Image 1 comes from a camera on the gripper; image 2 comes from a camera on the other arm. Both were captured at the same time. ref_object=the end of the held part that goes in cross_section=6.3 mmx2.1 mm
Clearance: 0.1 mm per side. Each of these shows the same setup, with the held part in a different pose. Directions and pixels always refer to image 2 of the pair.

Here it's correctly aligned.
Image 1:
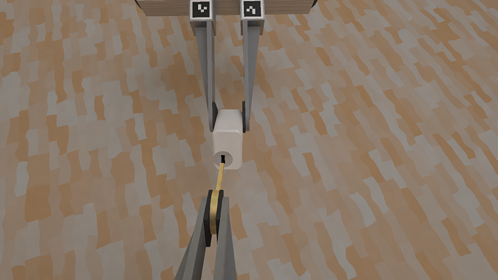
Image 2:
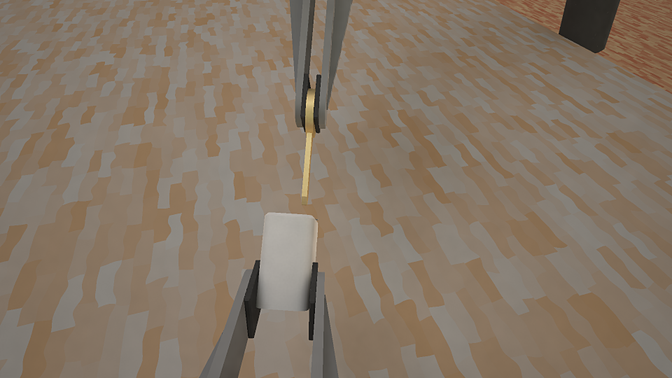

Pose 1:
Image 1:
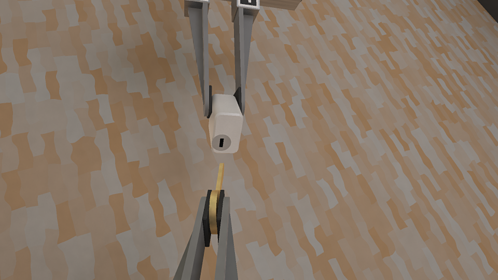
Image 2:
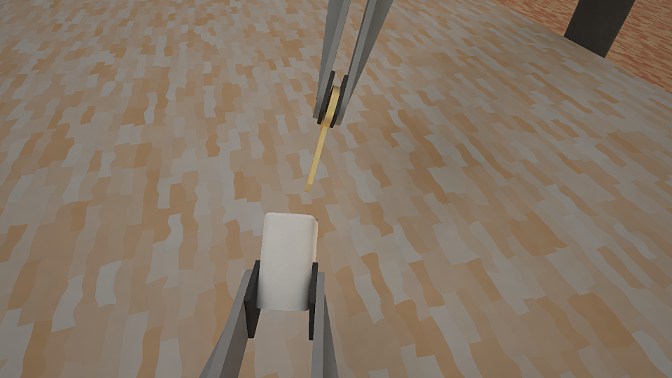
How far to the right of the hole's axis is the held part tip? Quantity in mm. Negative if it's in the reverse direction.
0.6
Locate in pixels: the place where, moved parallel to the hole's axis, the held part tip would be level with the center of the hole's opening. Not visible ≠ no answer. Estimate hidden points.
x=304, y=220
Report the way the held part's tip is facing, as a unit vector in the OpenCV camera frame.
[-0.25, 0.96, -0.16]

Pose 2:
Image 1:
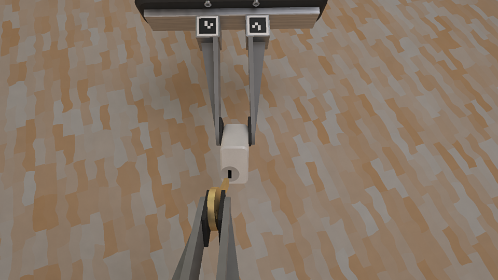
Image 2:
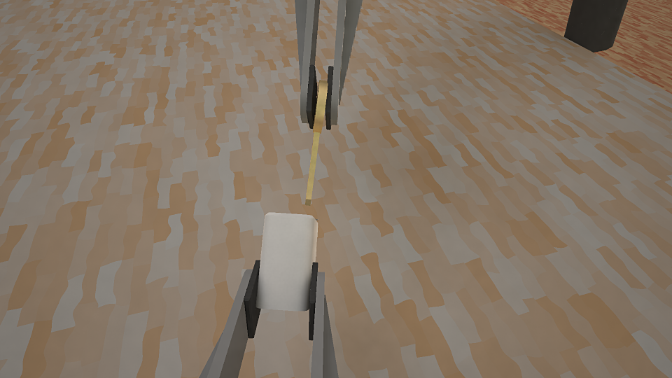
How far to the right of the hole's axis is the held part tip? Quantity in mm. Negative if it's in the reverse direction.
1.3
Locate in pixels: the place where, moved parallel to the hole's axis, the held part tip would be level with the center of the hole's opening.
x=306, y=219
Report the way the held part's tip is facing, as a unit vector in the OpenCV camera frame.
[-0.14, 0.97, 0.18]

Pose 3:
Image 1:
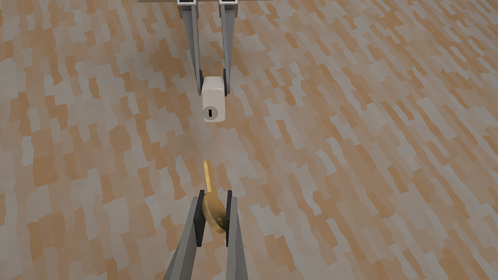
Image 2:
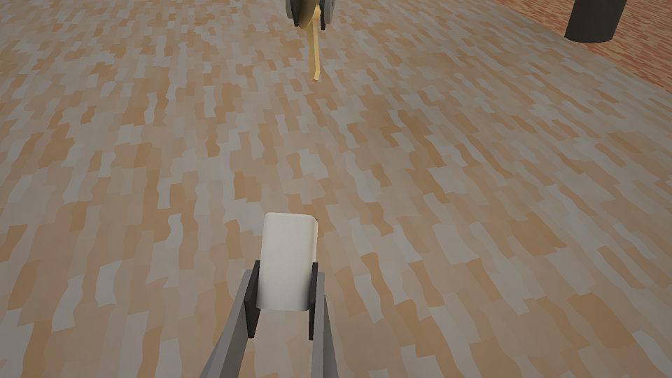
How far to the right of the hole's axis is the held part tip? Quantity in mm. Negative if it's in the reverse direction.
0.2
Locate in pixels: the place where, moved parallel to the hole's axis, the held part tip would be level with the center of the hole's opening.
x=303, y=219
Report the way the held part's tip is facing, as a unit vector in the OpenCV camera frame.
[0.07, 0.97, -0.25]

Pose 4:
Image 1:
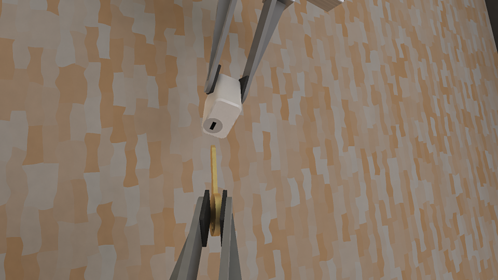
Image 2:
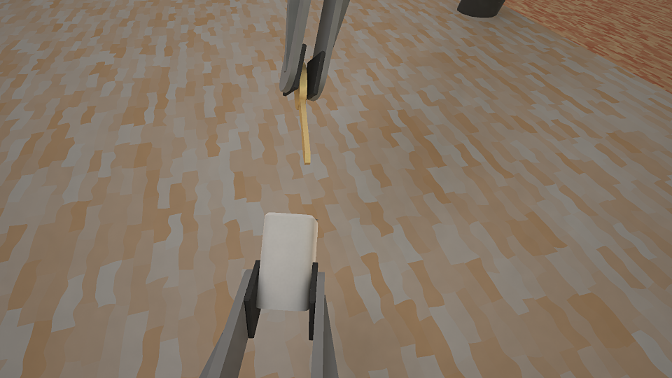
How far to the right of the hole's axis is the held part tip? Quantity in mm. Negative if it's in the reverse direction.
-0.1
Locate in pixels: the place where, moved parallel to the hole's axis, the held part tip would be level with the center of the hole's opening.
x=303, y=218
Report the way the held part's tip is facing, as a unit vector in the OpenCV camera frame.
[0.11, 0.92, -0.38]
